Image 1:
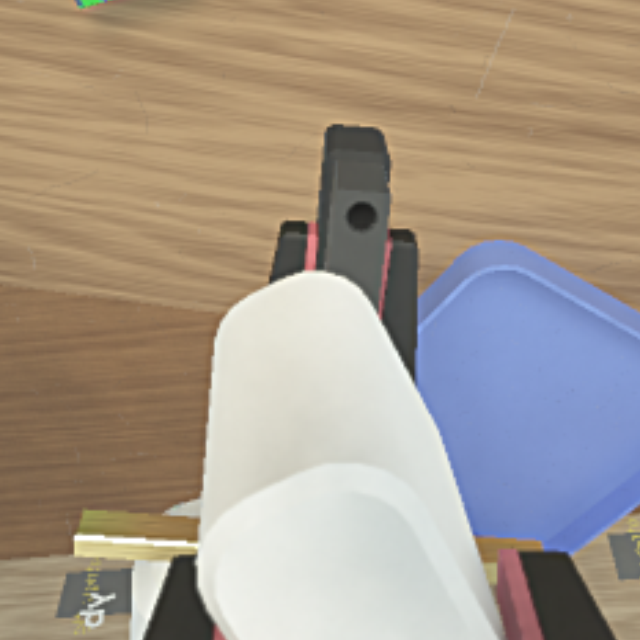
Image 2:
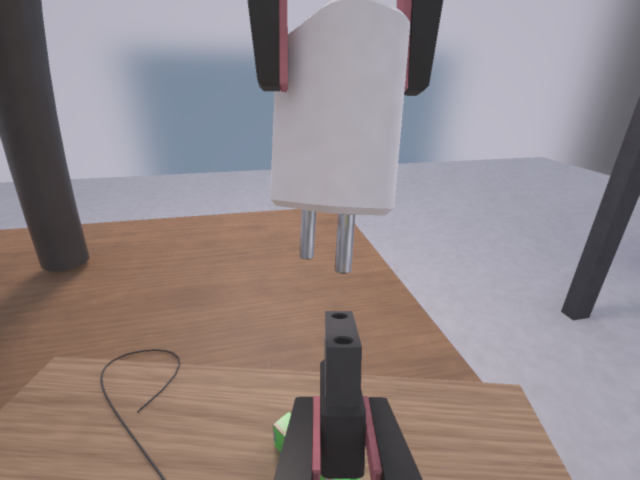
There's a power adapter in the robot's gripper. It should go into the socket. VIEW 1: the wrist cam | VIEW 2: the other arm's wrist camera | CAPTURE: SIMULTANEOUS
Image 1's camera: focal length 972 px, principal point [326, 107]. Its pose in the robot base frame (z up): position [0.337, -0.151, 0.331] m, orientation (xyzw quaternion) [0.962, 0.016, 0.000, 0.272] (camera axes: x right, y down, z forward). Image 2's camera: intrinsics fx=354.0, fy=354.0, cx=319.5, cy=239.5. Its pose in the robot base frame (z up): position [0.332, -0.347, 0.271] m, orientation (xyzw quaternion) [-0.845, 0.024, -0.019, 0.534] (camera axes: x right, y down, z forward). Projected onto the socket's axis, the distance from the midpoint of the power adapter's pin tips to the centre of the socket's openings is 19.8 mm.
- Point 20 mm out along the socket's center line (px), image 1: [362, 321]
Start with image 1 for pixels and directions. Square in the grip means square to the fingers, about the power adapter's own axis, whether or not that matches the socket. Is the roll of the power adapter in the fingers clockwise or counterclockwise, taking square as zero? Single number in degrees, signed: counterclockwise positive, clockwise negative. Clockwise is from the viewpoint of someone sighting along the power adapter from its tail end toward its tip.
27
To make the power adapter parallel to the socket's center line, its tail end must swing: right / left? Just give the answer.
Left
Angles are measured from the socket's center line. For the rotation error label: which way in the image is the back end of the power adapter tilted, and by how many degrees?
Right, 3°
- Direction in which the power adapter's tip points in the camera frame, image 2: [-0.06, 0.99, 0.13]
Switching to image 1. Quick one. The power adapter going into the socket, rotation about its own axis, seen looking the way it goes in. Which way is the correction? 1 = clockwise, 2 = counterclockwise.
1
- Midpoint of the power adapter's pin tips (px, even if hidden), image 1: [323, 344]
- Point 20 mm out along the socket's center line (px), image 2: [342, 261]
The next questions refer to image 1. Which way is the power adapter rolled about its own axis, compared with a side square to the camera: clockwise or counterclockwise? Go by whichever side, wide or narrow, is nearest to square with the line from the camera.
Counterclockwise
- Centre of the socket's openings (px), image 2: [341, 326]
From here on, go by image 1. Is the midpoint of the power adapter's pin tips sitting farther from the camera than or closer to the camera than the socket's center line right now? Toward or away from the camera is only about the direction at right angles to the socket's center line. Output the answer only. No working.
Farther
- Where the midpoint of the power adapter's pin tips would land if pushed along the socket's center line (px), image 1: [321, 289]
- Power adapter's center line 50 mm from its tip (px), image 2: [334, 77]
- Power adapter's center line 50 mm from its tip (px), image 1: [356, 573]
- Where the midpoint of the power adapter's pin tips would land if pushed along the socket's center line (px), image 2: [322, 332]
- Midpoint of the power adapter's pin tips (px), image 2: [323, 265]
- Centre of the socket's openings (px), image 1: [356, 268]
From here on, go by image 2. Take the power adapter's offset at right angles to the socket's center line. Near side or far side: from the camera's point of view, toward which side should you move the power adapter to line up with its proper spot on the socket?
Far side
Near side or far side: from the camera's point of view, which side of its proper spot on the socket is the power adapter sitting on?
Near side
